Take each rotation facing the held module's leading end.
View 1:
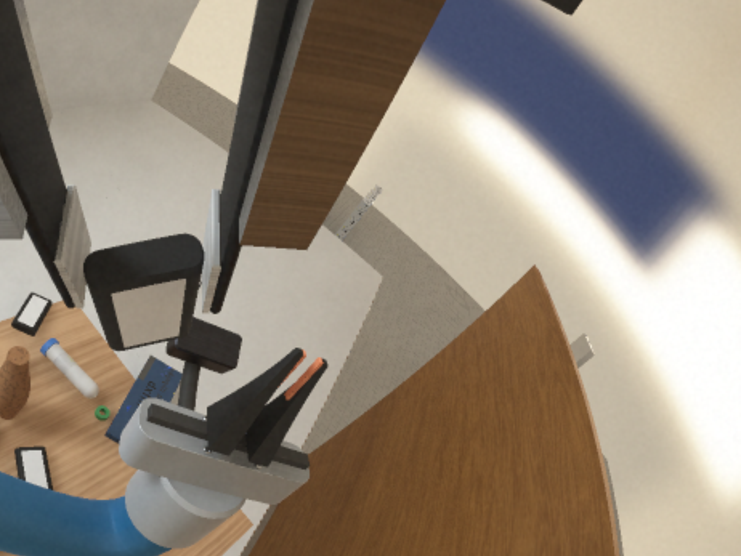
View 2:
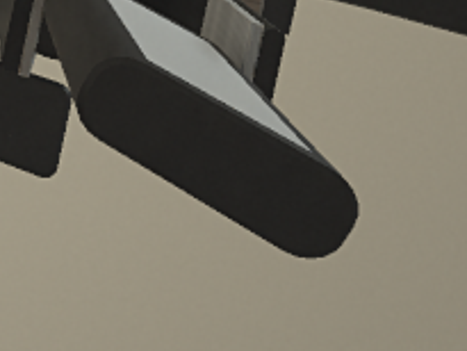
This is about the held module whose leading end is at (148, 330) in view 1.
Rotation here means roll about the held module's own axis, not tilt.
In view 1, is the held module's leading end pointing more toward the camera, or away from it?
Away

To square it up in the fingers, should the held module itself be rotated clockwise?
No

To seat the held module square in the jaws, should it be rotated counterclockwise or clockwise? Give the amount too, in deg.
15° counterclockwise
